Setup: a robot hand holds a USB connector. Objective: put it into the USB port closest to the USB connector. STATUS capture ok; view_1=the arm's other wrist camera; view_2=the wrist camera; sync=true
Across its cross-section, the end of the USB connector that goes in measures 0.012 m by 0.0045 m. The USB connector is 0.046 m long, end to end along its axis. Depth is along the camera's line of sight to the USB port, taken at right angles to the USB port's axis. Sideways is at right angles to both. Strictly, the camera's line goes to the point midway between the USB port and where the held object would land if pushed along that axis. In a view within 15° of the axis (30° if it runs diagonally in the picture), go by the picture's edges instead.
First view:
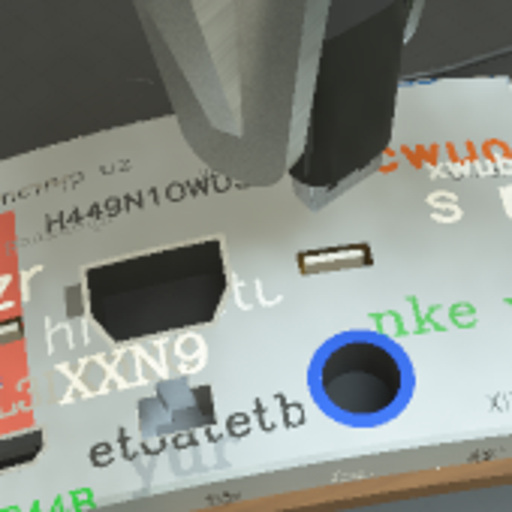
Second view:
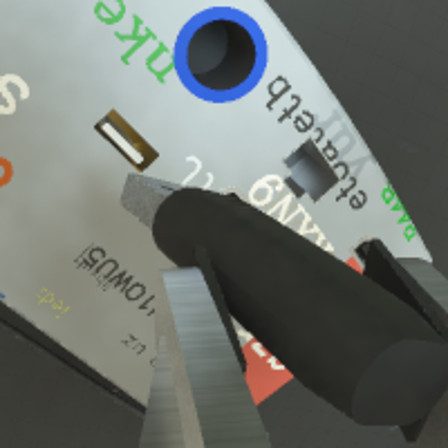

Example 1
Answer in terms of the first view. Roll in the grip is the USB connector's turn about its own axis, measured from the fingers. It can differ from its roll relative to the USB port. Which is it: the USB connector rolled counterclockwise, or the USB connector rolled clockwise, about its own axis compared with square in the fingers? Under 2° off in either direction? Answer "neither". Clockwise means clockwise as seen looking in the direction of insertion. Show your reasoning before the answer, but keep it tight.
Across its leading end, its midline runs from (303, 203) to (371, 156)
Square in the fingers, that would run from (315, 212) to (360, 147)
So it's rolled about 20° clockwise
So: Clockwise
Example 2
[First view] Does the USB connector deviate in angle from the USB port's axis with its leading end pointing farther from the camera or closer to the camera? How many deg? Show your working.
If it were straight, the USB connector would be seen about 34° from end-on
It's seen about 22° from end-on
Its tail end leans 34 - 22 = 12° closer to the camera, so its leading end points farther from the camera
So: 12° farther
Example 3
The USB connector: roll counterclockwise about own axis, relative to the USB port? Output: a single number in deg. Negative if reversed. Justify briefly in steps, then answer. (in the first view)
Across its leading end, its midline runs from (303, 203) to (371, 156)
Matched to the USB port, that would run from (294, 187) to (381, 173)
So it's rolled about 28° counterclockwise
So: 28
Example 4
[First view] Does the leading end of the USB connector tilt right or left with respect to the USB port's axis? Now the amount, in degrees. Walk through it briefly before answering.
Leading end at (337, 179)
30 mm back along its center line: (335, 78)
If it were straight, that would be at (342, 35)
The difference has a component of 5.7 px left
At about 9.74 px/mm, that's 5.7 / 9.74 = 0.6 mm
Its tail end leans asin(0.6 / 30) = 1° that way, so its leading end points right
So: 1° right
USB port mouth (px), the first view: (334, 258)
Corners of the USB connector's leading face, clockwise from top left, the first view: (293, 192), (361, 145), (382, 167), (313, 214)
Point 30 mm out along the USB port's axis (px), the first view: (338, 156)
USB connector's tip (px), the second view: (162, 196)
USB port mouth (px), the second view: (127, 141)
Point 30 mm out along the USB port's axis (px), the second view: (172, 214)
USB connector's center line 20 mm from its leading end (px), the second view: (239, 252)
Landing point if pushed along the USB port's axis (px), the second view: (127, 141)
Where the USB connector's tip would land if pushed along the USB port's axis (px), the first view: (335, 259)
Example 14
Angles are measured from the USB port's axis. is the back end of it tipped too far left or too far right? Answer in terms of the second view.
right
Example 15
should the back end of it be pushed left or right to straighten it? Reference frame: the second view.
left
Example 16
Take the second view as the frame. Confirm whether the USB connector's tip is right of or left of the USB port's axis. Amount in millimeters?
0.1 mm right
